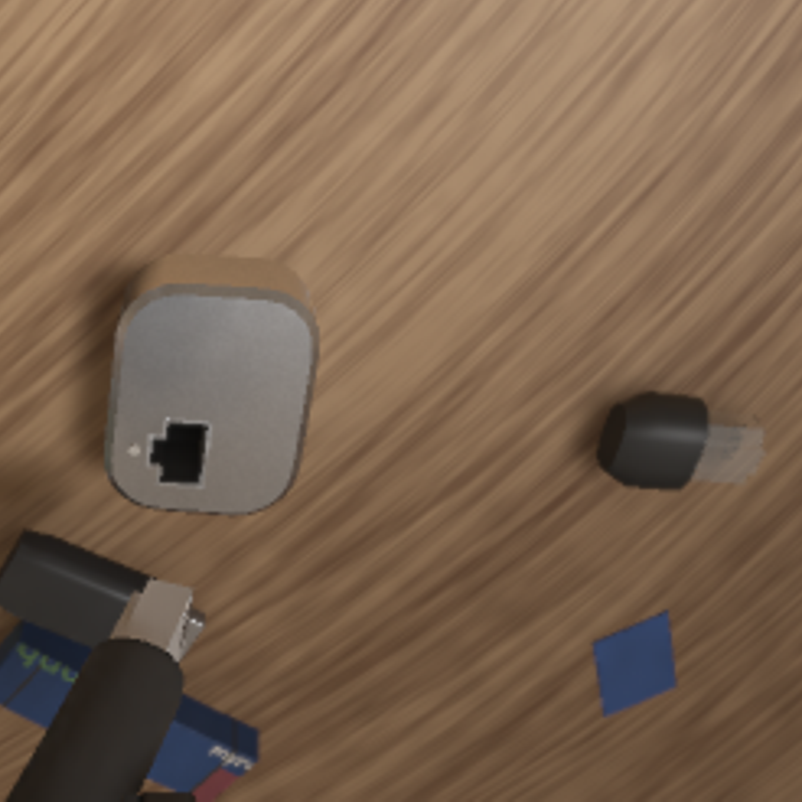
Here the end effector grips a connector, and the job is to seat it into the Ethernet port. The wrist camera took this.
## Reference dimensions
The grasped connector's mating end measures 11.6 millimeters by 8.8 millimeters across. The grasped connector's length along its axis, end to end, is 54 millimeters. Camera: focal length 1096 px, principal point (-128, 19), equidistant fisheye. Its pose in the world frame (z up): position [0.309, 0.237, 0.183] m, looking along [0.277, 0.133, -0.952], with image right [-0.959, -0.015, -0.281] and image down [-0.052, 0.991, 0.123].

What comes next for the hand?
Tilt the connector's tail end 14° right and 5° closer to the camera, pivoting on its tip. Move the connector 0.7 mm right and 8.9 mm closer to the camera. Then guide it straight in.

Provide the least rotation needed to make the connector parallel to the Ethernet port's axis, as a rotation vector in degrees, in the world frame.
[6, -13, 0]

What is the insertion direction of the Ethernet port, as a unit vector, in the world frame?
[0.00, 0.00, -1.00]

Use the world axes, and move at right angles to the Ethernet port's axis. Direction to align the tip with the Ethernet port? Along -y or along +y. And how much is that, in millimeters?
-y, 9.0 mm

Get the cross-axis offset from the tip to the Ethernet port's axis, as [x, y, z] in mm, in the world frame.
[0.0, -9.0, 0.0]
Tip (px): (168, 610)
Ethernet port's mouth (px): (184, 453)
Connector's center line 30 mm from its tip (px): (97, 755)
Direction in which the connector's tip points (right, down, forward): [0.49, -0.22, 0.84]
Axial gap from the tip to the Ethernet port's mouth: 32.7 mm
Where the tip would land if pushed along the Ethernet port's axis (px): (177, 497)
